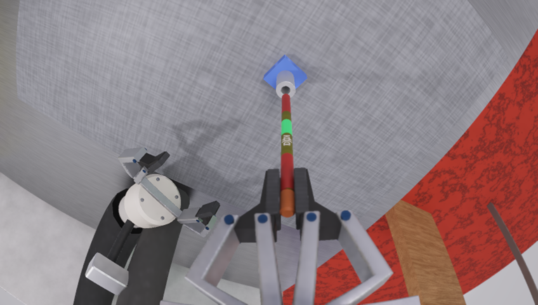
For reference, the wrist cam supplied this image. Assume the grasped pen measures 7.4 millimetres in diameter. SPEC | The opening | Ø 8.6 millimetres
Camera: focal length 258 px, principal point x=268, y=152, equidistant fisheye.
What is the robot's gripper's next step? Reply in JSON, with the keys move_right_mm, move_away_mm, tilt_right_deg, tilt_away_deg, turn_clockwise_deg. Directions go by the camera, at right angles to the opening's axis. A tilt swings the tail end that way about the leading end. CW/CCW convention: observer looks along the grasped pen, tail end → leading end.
{"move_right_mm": 0.0, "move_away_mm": 0.2, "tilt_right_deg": 0, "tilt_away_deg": 0, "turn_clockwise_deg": 0}
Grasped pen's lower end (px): x=285, y=93
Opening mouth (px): x=285, y=90
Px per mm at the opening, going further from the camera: 1.0
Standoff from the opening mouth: 0.0071 m
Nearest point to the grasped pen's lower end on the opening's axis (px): x=285, y=93
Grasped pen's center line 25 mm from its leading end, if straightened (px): x=286, y=105
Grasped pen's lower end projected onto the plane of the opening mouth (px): x=285, y=90
